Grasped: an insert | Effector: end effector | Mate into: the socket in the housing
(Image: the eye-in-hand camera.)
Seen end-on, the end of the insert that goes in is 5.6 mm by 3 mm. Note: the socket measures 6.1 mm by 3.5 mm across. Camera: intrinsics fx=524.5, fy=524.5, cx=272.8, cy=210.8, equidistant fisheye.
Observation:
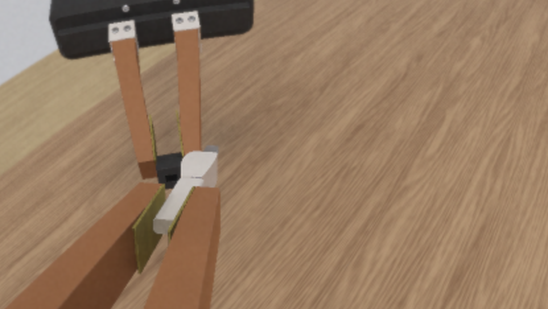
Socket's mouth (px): (171, 178)
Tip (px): (213, 147)
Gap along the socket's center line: 25.2 mm
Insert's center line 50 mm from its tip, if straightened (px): (226, 184)
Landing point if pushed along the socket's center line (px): (208, 134)
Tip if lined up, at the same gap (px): (172, 195)
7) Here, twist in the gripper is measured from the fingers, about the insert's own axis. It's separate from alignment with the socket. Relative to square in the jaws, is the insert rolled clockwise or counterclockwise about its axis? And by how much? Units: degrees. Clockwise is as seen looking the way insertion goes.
Hard to tell from this view: probably between 15 deg clockwise and 16 deg counterclockwise. I'd look again from closer, or from another side.
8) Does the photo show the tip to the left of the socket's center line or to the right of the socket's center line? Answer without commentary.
Right
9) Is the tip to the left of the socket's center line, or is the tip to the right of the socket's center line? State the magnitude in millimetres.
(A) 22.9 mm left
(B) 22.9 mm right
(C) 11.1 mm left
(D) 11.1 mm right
B
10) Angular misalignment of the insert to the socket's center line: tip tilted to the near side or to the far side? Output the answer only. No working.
Near side
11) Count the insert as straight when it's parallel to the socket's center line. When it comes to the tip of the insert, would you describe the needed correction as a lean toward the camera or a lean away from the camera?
Away
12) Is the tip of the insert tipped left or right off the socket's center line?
Right
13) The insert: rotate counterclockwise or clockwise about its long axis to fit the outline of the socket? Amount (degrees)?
Can't tell exactly from this view: probably between 9 deg clockwise and 21 deg counterclockwise. A closer look or another angle would help.
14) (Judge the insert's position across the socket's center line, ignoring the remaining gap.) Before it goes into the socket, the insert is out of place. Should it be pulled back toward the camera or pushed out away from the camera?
Pushed out
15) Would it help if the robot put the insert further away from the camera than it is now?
Yes
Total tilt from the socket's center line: 18 deg
